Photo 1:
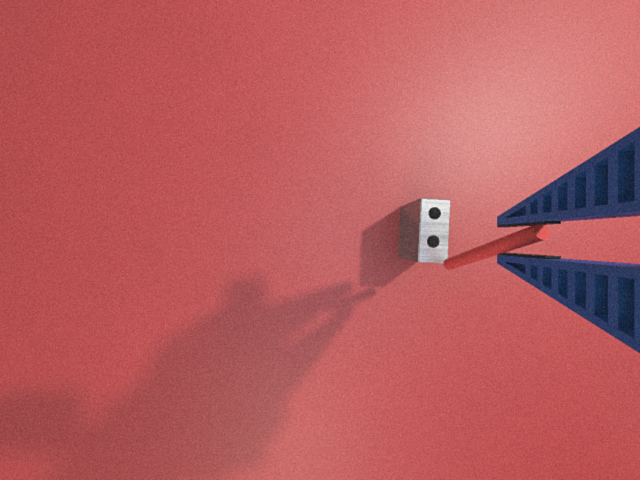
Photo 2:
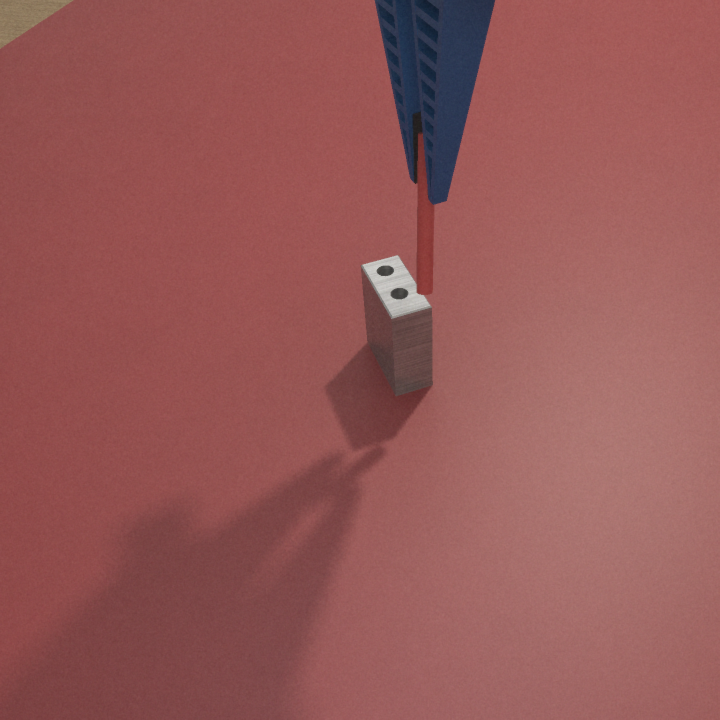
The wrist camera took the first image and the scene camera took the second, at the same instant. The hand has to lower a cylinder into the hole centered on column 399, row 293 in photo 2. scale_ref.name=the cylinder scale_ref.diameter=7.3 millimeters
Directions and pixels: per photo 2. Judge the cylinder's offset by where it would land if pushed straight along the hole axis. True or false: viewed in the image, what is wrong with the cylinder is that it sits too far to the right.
True
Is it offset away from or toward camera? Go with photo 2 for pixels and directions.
Toward
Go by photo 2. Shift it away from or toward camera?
Away
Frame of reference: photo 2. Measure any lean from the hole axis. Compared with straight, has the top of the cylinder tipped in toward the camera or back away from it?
It has tipped 18 degrees back away from the camera.
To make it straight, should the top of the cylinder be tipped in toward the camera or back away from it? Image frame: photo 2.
It should be tipped 18 degrees in toward the camera.
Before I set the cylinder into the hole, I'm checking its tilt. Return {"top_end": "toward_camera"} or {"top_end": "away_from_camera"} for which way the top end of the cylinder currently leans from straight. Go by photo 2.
{"top_end": "away_from_camera"}
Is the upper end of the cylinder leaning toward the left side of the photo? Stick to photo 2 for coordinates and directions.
No
